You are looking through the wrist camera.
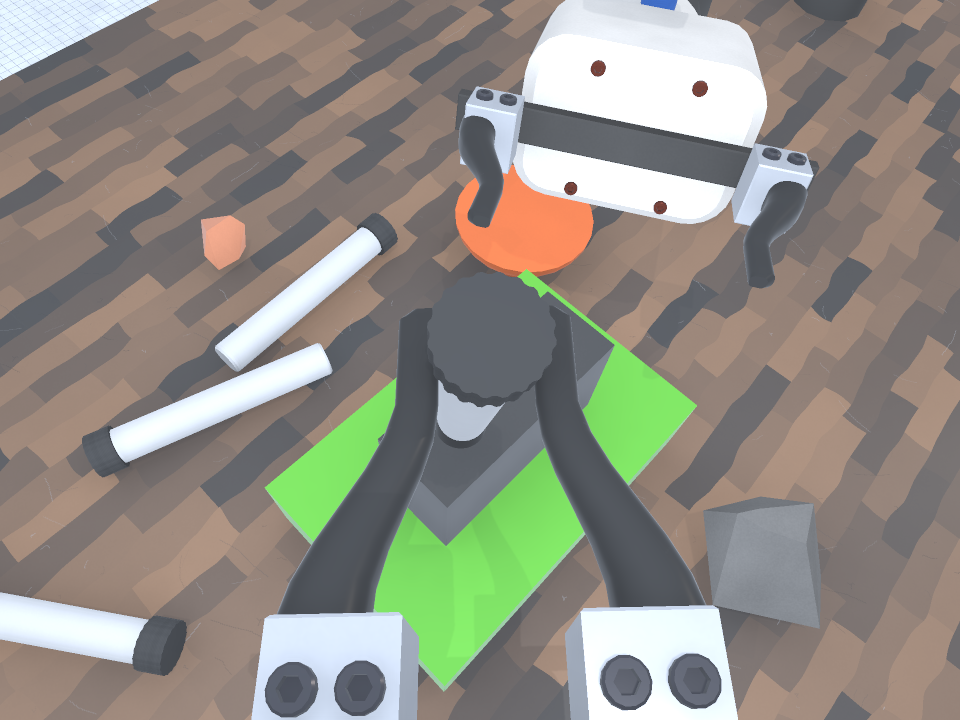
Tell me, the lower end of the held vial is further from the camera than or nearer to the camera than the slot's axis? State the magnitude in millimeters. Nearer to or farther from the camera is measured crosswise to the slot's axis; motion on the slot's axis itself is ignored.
2.2 mm nearer

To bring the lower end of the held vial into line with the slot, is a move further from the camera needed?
Yes

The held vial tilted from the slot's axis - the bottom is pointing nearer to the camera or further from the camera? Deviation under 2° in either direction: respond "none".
Further

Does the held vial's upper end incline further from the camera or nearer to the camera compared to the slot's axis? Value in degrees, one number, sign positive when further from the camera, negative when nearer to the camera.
-17.3

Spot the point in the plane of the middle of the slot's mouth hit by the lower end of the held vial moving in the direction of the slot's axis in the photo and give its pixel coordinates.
[461, 431]

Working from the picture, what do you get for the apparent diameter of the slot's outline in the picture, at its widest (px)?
51

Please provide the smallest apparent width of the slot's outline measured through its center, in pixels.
46

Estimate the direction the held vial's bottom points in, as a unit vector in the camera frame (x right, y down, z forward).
[-0.08, 0.19, 0.98]

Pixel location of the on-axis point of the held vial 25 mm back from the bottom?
[466, 404]

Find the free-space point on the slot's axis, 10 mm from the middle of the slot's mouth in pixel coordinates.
[461, 411]

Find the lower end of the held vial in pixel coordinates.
[462, 415]

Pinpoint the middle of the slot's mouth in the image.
[460, 424]
